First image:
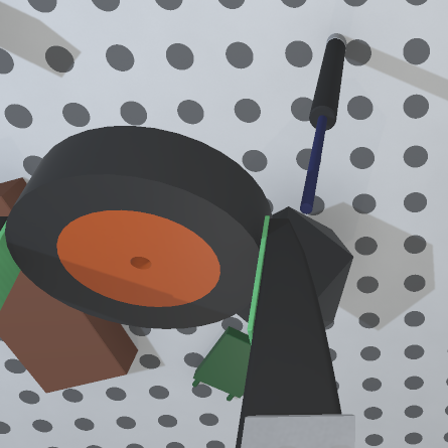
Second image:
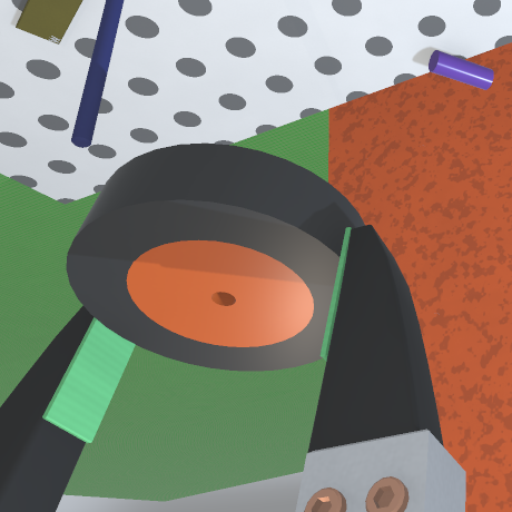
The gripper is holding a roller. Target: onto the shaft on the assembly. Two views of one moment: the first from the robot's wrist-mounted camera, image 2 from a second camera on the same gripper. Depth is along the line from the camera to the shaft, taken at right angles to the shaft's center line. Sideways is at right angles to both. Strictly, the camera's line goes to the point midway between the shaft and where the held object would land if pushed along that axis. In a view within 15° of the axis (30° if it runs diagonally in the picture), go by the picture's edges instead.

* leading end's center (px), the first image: (159, 211)
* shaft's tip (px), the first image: (306, 209)
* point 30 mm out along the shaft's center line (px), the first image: (293, 278)
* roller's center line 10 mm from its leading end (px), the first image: (147, 246)
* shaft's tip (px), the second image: (80, 144)
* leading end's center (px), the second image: (242, 239)
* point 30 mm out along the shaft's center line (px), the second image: (49, 276)
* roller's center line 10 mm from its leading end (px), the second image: (229, 279)
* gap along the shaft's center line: 24.3 mm
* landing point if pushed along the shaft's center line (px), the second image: (250, 141)
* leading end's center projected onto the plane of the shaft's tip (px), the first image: (189, 162)
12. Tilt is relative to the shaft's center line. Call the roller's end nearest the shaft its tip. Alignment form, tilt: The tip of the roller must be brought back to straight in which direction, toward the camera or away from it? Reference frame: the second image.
The tip must be brought back 10.5° toward the camera.
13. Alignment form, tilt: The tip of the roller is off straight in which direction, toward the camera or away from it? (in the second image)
The tip is off straight by 10.5° away from the camera.
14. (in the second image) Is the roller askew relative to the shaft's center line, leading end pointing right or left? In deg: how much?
11.0° right
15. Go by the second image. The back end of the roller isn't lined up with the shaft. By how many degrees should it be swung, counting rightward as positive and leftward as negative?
+11.0°
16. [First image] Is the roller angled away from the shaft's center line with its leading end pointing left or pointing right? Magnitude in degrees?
5.9° left
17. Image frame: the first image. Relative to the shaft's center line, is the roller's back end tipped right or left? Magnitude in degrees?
5.9° right
